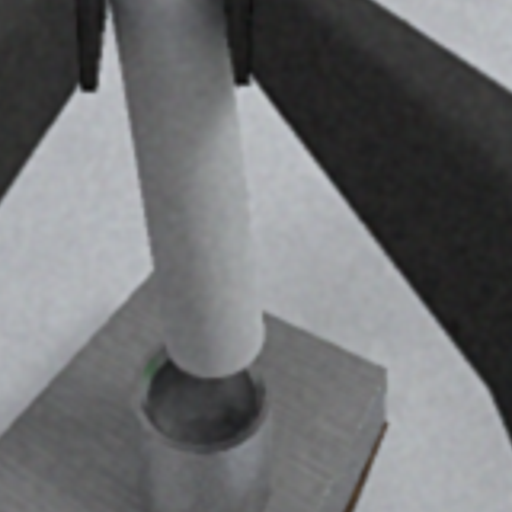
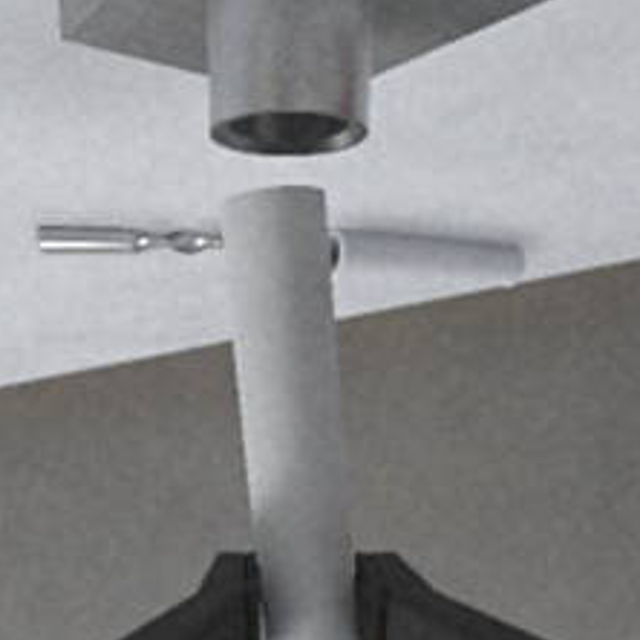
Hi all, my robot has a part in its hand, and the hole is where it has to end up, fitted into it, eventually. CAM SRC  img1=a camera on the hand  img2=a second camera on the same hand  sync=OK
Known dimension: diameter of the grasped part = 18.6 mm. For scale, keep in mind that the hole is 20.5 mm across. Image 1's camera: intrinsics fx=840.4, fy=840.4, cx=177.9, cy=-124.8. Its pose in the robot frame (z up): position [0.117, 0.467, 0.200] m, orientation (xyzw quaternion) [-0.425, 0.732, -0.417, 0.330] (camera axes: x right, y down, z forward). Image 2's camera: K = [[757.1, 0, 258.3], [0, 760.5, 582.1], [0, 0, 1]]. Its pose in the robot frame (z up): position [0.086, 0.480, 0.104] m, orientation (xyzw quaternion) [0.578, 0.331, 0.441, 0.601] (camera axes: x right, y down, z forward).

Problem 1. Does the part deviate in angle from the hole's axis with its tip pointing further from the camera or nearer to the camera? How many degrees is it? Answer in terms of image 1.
further, 1°
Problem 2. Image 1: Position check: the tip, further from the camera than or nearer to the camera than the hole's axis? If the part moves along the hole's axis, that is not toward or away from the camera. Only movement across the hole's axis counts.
further
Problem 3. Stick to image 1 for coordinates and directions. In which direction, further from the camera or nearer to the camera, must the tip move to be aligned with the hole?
nearer
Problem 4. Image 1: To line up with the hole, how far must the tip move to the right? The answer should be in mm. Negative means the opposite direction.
-2.6
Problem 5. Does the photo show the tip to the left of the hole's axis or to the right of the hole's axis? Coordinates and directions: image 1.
right
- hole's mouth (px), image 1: [201, 387]
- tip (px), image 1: [214, 334]
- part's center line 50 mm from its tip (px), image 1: [181, 104]
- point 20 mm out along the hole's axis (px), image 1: [200, 300]
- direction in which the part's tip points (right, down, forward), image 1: [0.12, 0.95, 0.30]
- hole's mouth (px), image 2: [288, 135]
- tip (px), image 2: [271, 199]
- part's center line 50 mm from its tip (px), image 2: [298, 486]
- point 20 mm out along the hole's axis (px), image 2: [287, 265]
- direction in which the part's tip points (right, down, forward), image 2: [-0.10, -0.96, -0.25]
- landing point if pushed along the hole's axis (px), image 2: [272, 140]
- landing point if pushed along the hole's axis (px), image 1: [215, 372]
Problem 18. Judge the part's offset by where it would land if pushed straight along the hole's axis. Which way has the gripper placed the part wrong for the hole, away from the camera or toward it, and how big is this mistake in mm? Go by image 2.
Away from the camera, 3.0 mm.
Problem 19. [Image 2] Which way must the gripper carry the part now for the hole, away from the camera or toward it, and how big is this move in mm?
Toward the camera, 3.0 mm.
